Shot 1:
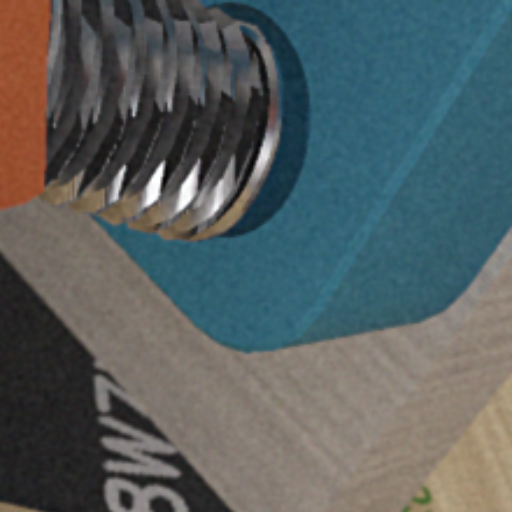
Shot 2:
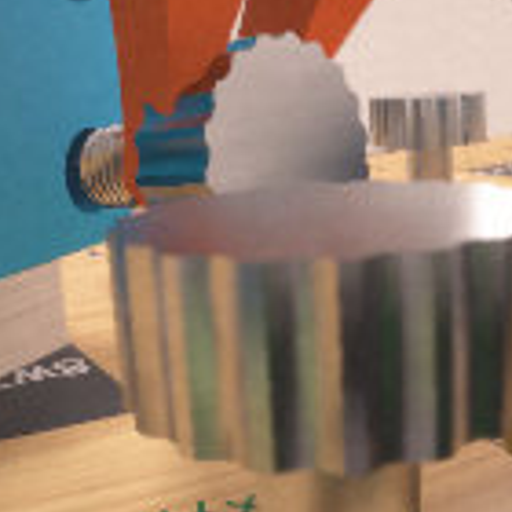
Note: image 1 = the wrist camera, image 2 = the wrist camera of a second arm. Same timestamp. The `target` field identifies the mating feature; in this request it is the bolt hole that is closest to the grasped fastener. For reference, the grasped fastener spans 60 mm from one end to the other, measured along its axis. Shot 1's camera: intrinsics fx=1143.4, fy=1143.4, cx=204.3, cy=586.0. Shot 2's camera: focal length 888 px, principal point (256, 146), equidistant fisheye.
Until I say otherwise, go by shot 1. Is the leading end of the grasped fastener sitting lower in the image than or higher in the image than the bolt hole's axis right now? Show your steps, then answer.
Tip at (216, 137), bolt hole at (221, 124)
Gap along the axis ≈ 3.6 mm
Pushed straight in, it lands at (241, 138)
Its miss has a component of 13.7 px down in the image
Scale that way ≈ 11.29 px/mm
Offset = 13.7 / 11.29 = 1.2 mm
Answer: lower
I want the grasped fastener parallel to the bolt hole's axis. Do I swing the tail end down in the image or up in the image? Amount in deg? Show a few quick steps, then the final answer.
Tip at (216, 137)
10 mm back along its center line: (128, 106)
If it were straight, that would be at (142, 136)
The difference has a component of 29.5 px up in the image
At about 12.44 px/mm, that's 29.5 / 12.44 = 2.4 mm
Its tail end leans asin(2.4 / 10) = 14° that way, so its tip points down in the image
Answer: 14° down
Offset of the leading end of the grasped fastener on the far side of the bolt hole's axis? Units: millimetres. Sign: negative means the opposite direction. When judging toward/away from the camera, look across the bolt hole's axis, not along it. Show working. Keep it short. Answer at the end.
Shot 1: tip at (216, 137), bolt hole at (221, 124)
Shot 2: tip at (109, 168), bolt hole at (91, 171)
Let g be the gap along the axis, d the offset away from shot 1's camera, and s the offset downward in shot 1
s ≈ 1.2 mm
In shot 1 it looks 0.4 mm out along the axis: 0.64 g + 0.77 d - 0.01 s = 0.4
In shot 2 it looks 4.5 mm out along the axis: 0.81 g - 0.45 d + 0.38 s = 4.5
Solving: g = 3.6 mm, d = -2.5 mm
Answer: -2.5
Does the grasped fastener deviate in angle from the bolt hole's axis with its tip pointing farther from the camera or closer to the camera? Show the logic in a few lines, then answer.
If it were straight, the grasped fastener would be seen about 40° from end-on
It's seen about 54° from end-on
Its tail end leans 54 - 40 = 14° farther from the camera, so its tip points closer to the camera
Answer: closer
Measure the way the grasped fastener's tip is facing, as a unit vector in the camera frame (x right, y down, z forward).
[0.78, 0.03, 0.63]
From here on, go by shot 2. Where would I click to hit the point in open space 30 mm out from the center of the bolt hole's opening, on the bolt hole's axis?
(199, 170)
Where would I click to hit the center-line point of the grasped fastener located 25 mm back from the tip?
(177, 163)
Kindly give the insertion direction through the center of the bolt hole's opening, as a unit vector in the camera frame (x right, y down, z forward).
[-0.90, 0.02, 0.43]
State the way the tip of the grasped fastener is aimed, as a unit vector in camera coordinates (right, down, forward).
[-0.72, 0.06, 0.69]
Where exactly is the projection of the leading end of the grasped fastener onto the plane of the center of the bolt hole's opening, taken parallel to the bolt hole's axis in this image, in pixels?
(97, 168)
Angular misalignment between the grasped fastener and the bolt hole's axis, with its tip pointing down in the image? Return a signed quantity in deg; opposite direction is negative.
+2
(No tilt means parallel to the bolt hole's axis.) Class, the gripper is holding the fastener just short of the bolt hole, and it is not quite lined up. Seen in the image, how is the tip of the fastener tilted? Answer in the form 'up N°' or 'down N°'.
down 2°
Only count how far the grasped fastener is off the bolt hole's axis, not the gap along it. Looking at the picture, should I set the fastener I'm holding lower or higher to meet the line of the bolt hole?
lower
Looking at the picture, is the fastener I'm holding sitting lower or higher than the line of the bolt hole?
higher
